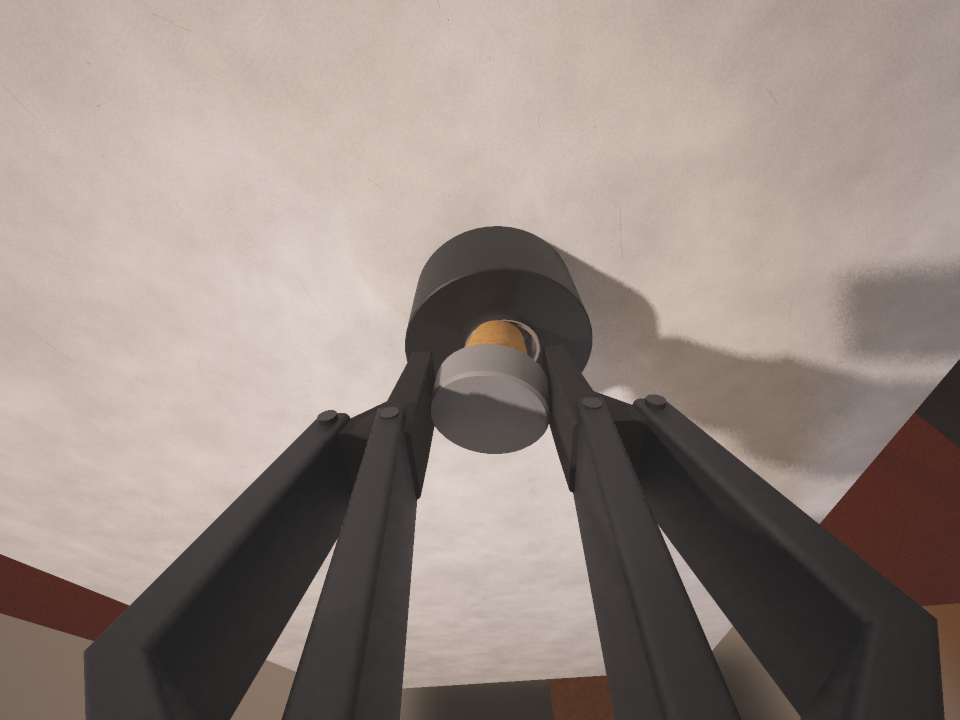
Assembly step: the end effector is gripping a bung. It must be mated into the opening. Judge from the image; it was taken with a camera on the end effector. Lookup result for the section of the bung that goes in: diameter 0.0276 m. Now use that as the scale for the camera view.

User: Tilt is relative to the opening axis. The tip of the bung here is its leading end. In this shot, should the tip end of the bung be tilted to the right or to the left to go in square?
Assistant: It should be tilted to the left.

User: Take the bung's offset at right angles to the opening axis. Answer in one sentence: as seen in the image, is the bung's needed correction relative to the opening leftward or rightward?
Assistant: Its needed correction is rightward.

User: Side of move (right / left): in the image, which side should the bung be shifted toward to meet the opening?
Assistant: Right

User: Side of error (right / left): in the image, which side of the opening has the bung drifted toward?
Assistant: Left

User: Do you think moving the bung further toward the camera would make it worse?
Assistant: Yes

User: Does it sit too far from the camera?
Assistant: No.

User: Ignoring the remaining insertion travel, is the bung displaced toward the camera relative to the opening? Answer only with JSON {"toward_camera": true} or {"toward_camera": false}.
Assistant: {"toward_camera": true}
